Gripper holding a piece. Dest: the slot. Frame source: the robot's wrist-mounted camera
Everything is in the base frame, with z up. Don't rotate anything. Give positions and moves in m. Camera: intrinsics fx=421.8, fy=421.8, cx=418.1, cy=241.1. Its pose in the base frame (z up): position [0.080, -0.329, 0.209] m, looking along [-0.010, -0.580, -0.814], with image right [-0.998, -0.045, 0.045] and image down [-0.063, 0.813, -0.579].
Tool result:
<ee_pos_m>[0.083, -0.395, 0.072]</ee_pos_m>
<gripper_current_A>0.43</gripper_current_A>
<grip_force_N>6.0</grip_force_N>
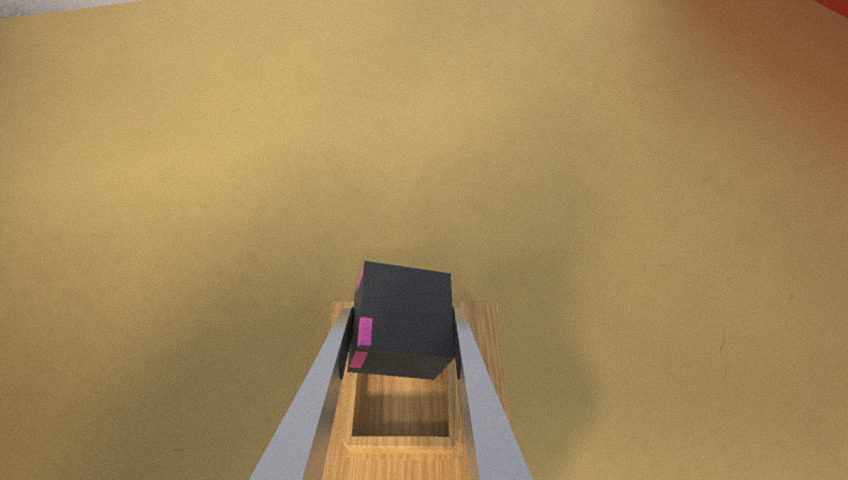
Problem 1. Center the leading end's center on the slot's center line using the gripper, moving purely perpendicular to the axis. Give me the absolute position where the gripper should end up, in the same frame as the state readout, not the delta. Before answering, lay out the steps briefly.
Now at [0.083, -0.395, 0.072]
Move by [-0.004, 0.015, 0.000]
x: 0.083 - 0.004 = 0.079
y: -0.395 + 0.015 = -0.380
z: 0.072 + 0.000 = 0.072
So: [0.079, -0.380, 0.072]
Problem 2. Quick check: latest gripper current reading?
0.43 A
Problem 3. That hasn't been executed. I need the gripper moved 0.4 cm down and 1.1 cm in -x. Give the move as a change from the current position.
[-0.011, 0.000, -0.004]
